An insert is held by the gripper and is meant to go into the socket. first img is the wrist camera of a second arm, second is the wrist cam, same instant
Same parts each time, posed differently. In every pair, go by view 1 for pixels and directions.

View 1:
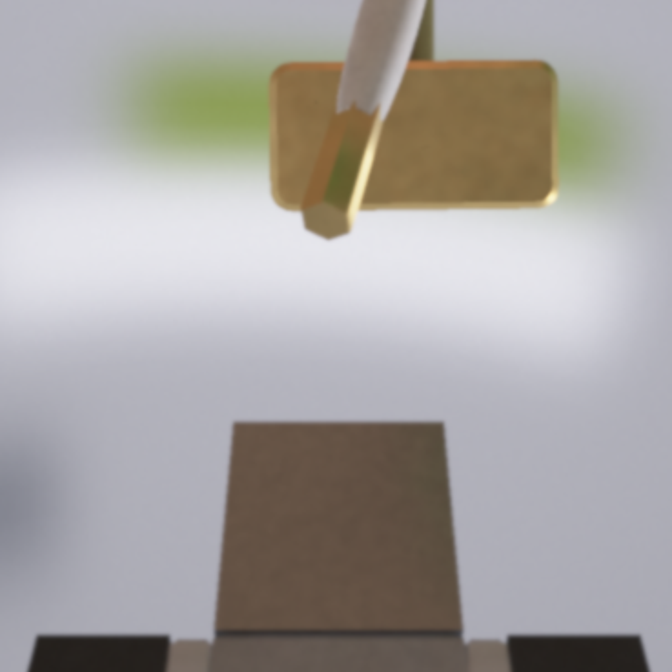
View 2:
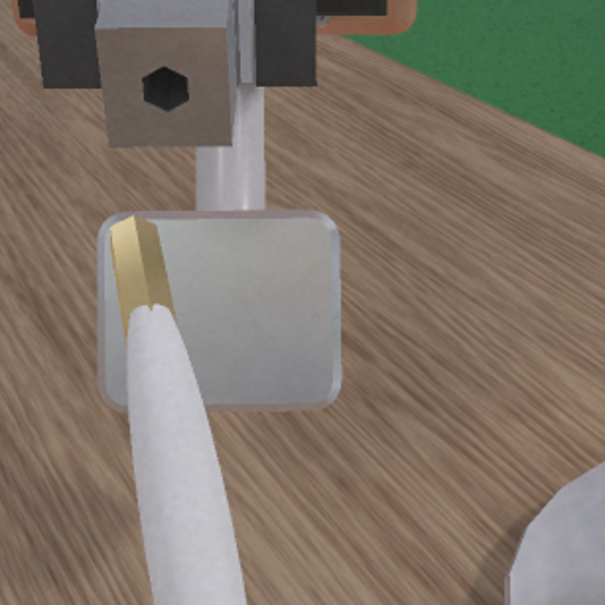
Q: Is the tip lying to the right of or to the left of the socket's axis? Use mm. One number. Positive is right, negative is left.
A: -1.1

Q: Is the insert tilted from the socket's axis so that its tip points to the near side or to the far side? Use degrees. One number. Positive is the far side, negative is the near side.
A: 3

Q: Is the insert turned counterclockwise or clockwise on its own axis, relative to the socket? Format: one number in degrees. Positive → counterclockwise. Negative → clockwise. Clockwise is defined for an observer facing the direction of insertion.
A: -6

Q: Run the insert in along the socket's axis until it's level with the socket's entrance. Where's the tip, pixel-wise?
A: [321, 463]

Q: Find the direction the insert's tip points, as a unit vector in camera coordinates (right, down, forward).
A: [-0.21, 0.63, -0.75]

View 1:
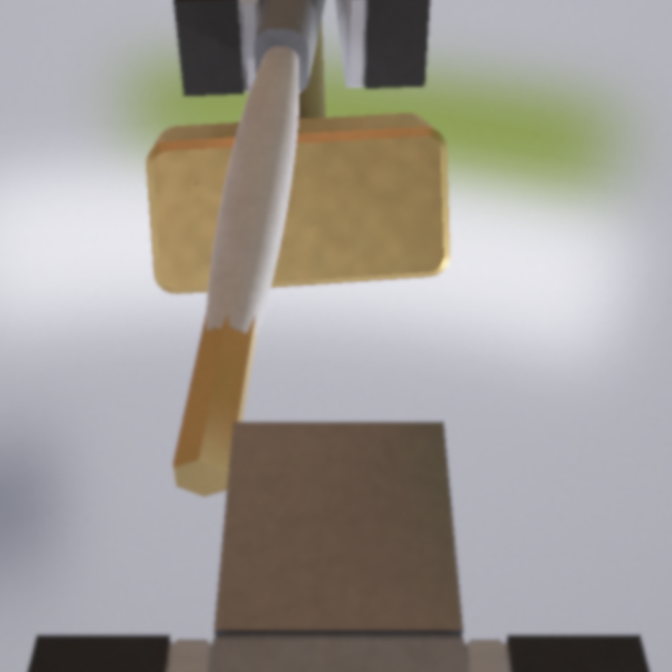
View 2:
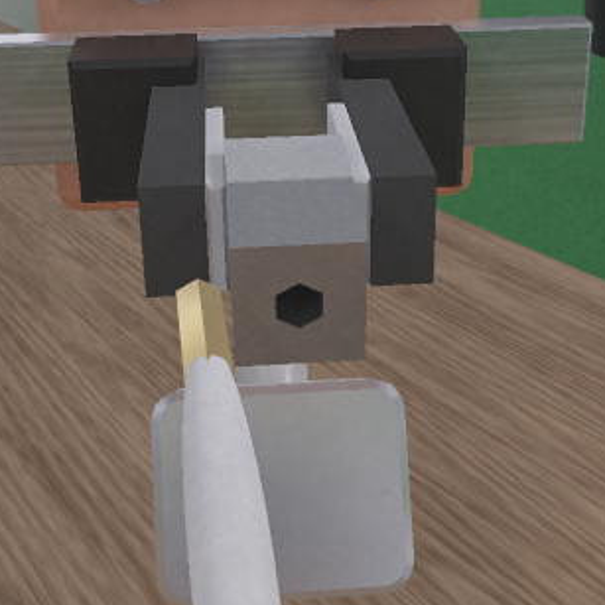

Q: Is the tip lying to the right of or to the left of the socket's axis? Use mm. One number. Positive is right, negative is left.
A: -9.4

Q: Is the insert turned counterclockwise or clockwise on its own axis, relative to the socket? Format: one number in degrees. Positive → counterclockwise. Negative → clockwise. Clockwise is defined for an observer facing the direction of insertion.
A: 0

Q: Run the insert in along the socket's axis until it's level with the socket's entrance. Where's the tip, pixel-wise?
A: [197, 514]

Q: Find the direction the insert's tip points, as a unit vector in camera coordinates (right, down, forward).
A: [-0.07, 0.60, -0.80]
